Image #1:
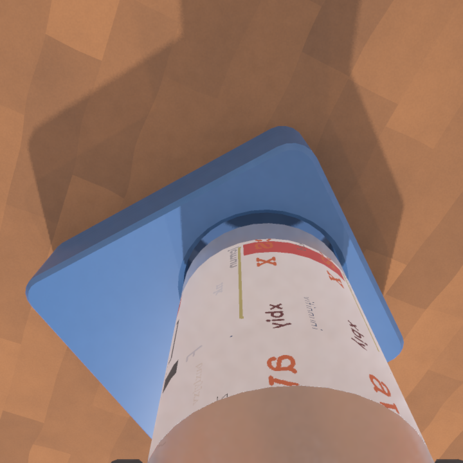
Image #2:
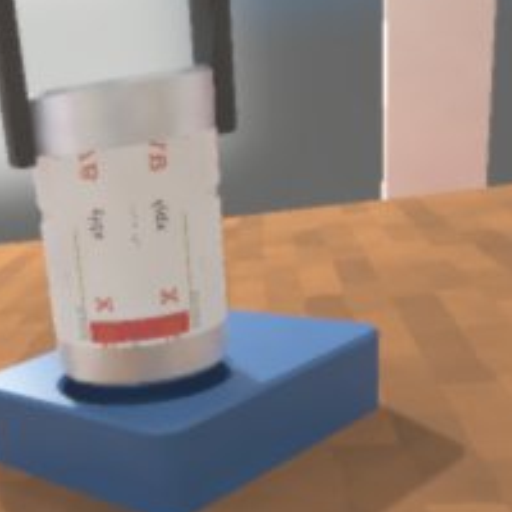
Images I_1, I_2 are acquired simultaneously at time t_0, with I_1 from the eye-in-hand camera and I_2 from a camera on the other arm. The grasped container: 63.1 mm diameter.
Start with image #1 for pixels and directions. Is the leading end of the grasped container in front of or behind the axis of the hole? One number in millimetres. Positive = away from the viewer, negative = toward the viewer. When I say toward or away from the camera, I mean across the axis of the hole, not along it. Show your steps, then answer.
Image #1: leading end at (264, 295), hole at (263, 288)
Image #2: leading end at (143, 360), hole at (144, 374)
Let g be the gap along the axis, d the offset away from image #1's camera, and s the offset to the right in image #1
s ≈ 0.1 mm
In image #1 it looks 2.6 mm out along the axis: 0.54 g + 0.84 d = 2.6
In image #2 it looks 5.2 mm out along the axis: 0.95 g + 0.28 d - 0.12 s = 5.2
Solving: g = 5.6 mm, d = -0.5 mm
Final answer: -0.5
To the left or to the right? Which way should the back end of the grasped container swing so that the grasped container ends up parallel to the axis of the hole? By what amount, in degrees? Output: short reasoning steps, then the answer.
Leading end at (264, 295)
50 mm back along its center line: (275, 393)
If it were straight, that would be at (276, 393)
The difference has a component of 0.3 px to the left
At about 3.54 px/mm, that's 0.3 / 3.54 = 0.1 mm
Its back end leans asin(0.1 / 50) = 0° that way
Final answer: 0°
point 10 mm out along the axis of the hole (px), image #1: (264, 302)
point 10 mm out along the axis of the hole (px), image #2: (142, 348)
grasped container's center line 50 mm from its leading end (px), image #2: (130, 226)
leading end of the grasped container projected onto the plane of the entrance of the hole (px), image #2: (145, 374)
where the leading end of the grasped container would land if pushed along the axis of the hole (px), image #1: (263, 287)
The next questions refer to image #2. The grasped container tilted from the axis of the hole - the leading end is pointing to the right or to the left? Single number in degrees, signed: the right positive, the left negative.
0
